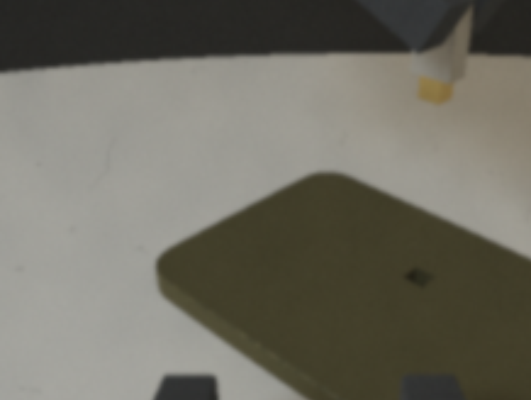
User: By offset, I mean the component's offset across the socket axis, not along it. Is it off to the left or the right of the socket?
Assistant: left

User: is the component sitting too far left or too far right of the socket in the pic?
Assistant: too far left

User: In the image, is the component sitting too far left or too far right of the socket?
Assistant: Left

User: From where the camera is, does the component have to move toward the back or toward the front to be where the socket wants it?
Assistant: back
